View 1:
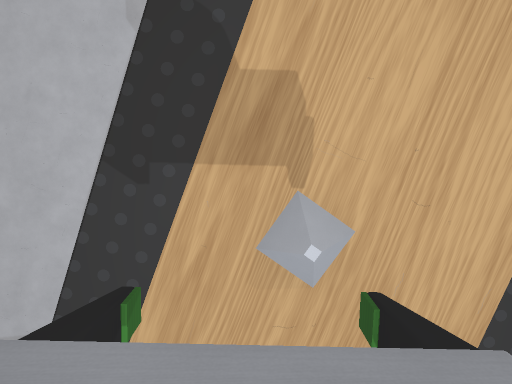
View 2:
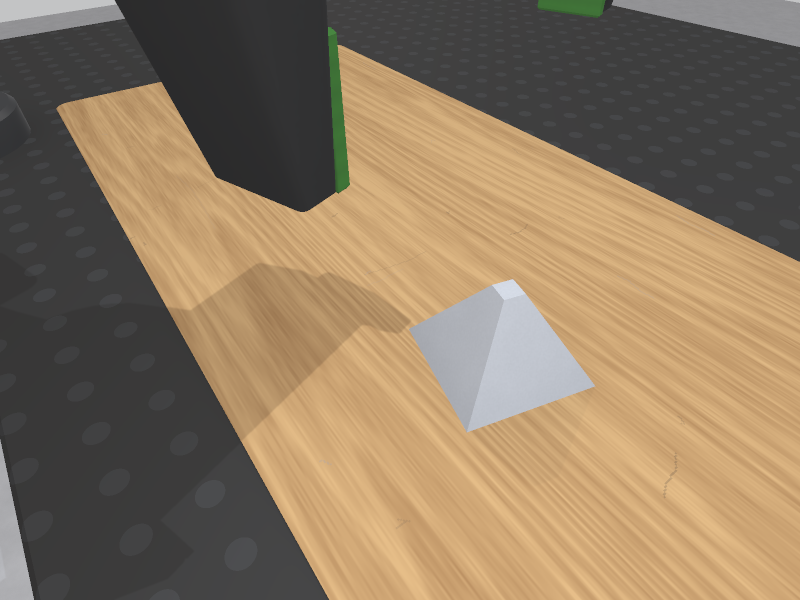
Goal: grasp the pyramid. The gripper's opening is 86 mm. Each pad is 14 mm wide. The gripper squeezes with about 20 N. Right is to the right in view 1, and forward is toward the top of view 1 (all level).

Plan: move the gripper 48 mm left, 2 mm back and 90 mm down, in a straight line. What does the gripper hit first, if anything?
Nothing

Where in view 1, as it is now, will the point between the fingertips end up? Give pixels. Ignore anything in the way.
(176, 248)

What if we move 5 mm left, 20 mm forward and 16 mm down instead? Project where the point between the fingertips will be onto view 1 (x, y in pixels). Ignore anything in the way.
(238, 245)
